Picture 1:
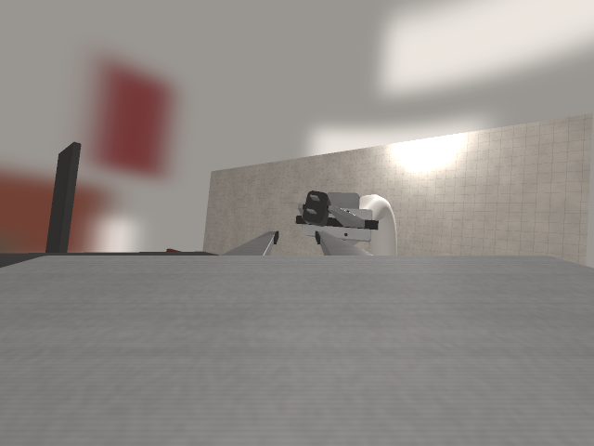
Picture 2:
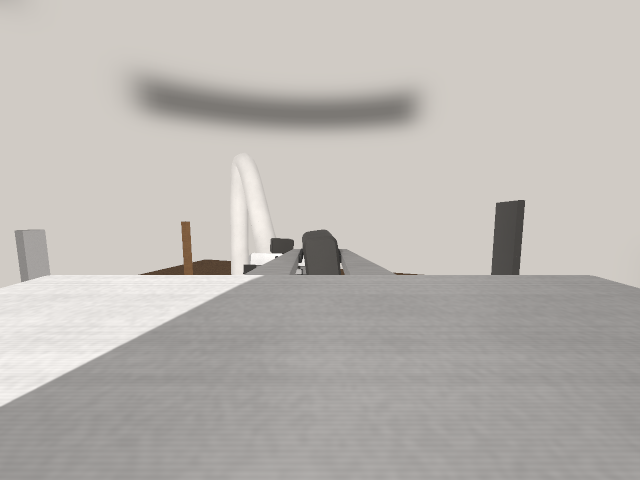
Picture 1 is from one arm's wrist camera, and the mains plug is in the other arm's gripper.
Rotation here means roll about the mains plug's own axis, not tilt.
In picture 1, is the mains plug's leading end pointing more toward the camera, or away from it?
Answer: toward
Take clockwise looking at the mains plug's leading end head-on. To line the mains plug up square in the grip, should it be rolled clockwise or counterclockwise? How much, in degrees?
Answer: counterclockwise, 7°
